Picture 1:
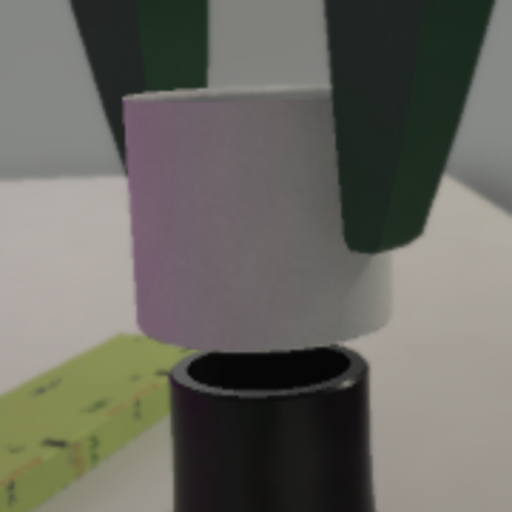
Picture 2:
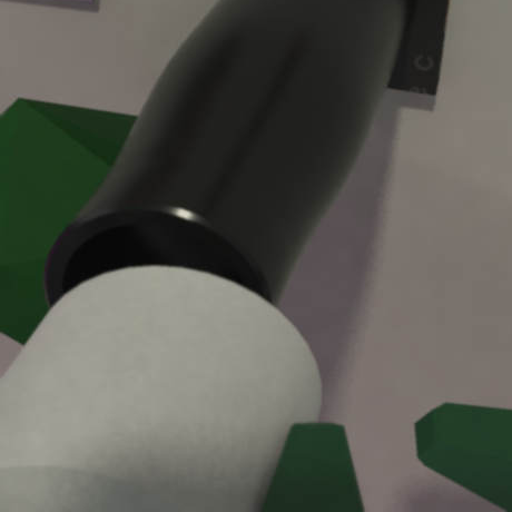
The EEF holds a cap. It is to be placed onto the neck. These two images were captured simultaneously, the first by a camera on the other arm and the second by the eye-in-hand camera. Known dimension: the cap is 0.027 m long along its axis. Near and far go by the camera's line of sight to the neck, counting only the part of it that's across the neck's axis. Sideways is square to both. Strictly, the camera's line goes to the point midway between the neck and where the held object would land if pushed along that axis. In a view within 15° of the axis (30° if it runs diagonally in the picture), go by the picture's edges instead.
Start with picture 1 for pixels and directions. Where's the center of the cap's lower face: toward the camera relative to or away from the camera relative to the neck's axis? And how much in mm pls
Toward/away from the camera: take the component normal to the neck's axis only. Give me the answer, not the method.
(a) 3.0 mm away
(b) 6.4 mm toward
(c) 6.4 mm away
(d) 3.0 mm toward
b

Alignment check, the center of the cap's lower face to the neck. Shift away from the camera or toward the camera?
Away
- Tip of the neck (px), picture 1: [269, 365]
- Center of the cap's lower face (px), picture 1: [266, 316]
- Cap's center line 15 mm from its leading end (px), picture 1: [261, 193]
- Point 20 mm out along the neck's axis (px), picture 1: [262, 209]
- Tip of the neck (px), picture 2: [157, 301]
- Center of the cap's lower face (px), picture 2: [180, 381]
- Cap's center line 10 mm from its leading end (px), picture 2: [145, 451]
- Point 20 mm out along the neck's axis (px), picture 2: [82, 431]
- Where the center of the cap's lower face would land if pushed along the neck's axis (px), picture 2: [203, 333]
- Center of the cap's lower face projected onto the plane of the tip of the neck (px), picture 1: [268, 380]
